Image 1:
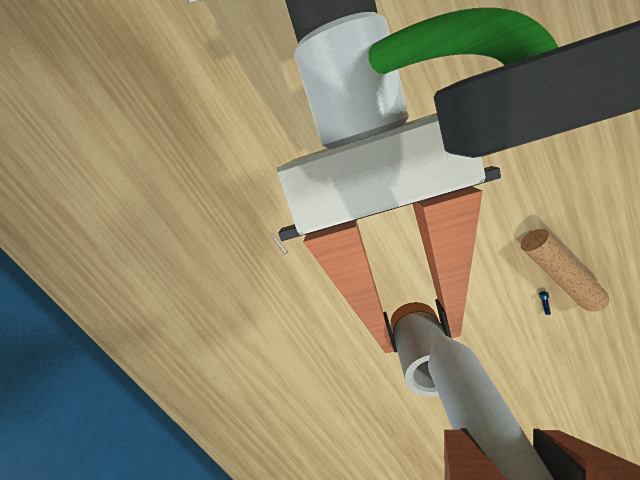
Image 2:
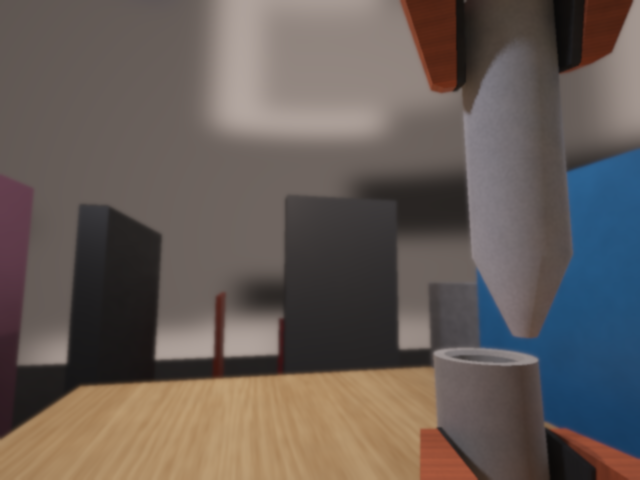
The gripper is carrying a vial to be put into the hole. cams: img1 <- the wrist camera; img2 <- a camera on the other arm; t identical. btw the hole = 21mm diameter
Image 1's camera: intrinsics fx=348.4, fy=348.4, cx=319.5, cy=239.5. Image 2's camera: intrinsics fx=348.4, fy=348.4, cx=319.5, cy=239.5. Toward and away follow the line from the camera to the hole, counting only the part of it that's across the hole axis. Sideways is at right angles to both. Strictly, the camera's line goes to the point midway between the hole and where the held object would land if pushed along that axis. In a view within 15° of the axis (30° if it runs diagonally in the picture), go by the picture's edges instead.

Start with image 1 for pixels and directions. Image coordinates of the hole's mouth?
x=433, y=376

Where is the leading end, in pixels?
x=438, y=337

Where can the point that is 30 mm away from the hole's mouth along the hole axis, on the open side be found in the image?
x=451, y=426

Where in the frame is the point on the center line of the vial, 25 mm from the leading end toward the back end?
x=457, y=374

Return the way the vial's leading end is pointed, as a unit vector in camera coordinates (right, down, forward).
[0.01, -0.34, 0.94]

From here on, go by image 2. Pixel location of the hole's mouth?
x=482, y=355

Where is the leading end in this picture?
x=524, y=335

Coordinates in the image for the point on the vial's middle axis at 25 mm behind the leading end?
x=517, y=227

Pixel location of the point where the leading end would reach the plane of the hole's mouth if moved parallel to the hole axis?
x=529, y=383

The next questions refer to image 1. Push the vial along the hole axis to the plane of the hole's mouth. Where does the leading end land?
x=432, y=323

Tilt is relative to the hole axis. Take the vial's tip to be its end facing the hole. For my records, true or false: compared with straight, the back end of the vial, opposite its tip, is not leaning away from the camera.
True

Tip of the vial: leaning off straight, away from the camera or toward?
Away

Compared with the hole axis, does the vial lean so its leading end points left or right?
Left

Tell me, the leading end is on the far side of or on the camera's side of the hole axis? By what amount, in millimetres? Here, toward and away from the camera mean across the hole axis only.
35 mm to the camera's side

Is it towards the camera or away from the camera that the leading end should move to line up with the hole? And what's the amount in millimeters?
35 mm away
